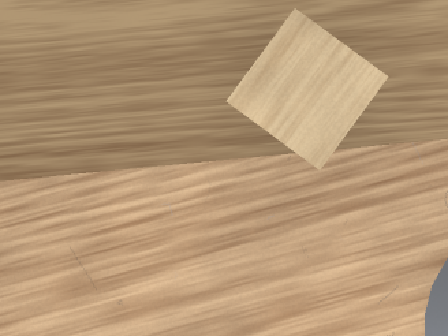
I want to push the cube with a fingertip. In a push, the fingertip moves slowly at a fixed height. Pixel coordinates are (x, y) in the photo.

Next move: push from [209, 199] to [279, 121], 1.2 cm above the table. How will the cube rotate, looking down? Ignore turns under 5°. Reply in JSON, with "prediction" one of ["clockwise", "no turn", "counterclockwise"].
{"prediction": "no turn"}
